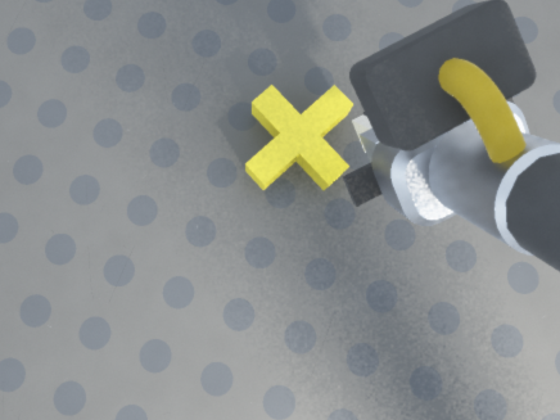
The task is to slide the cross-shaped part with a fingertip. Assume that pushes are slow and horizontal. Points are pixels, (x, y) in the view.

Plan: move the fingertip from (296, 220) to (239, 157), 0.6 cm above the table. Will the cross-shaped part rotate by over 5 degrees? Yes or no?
Yes
